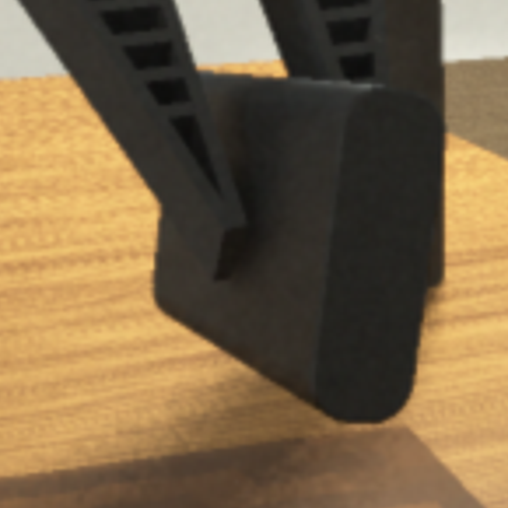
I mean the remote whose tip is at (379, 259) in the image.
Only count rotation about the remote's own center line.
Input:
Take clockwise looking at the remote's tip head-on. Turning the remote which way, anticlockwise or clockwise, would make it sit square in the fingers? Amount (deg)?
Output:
Anticlockwise, 15°
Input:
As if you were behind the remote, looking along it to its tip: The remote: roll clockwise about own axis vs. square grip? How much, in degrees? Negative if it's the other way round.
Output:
-15
